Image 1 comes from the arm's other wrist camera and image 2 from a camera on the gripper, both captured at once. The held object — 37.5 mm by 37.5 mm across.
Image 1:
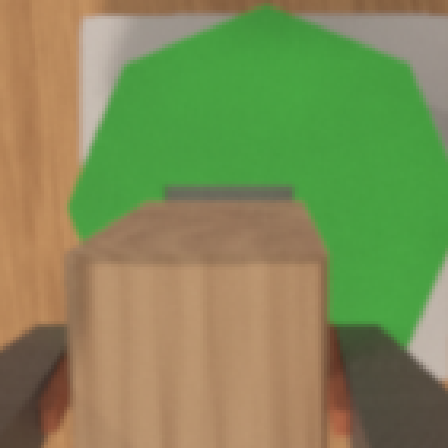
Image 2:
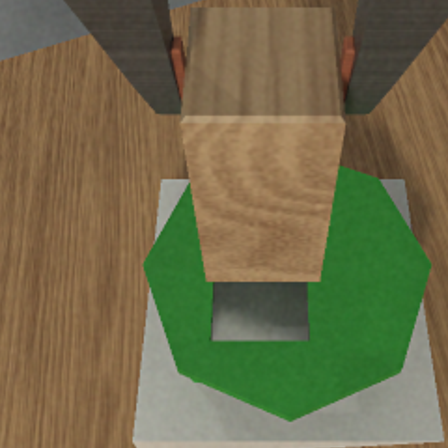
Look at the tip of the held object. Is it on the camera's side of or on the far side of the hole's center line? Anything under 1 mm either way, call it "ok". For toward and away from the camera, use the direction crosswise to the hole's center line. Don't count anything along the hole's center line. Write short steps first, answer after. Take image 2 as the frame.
Leading end at x=263, y=233, hole at x=260, y=293
Gap along the axis ≈ 52.0 mm
Pushed straight in, it lands at x=262, y=294
Its miss has a component of 0.8 px towards the camera
Scale that way ≈ 2.3 px/mm
Offset = 0.8 / 2.3 = 0.3 mm
So: ok

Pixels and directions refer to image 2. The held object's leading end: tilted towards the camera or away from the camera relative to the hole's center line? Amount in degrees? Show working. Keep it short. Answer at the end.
If it were straight, the held object would be seen about 29° from end-on
It's seen about 27° from end-on
Its rear end leans 29 - 27 = 2° towards the camera, so its leading end points away from the camera
So: Away, 2°

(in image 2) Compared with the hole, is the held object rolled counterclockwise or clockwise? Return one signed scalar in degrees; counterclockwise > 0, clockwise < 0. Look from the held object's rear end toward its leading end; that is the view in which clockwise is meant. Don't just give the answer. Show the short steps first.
Across its leading end, its midline runs from x=212, y=233 to x=313, y=233
Matched to the hole, that would run from x=212, y=233 to x=313, y=233
So it's rolled about 0°
So: 0

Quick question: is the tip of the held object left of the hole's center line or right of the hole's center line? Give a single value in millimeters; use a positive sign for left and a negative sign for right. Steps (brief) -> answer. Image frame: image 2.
Leading end at x=263, y=233, hole at x=260, y=293
Gap along the axis ≈ 52.0 mm
Pushed straight in, it lands at x=262, y=294
Its miss has a component of 2.6 px right
Scale that way ≈ 2.43 px/mm
Offset = 2.6 / 2.43 = 1.1 mm
So: -1.1
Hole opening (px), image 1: x=229, y=251
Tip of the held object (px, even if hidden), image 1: x=225, y=278
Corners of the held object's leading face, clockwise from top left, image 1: x=151, y=206, x=297, y=205, x=298, y=348, x=155, y=348
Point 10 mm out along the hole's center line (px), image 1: x=228, y=255
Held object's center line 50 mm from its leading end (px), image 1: x=213, y=324
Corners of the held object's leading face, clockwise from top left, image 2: x=214, y=189, x=311, y=189, x=315, y=280, x=210, y=280
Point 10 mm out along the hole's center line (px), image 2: x=260, y=283
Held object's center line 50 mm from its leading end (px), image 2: x=263, y=152
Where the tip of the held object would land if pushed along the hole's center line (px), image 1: x=233, y=252
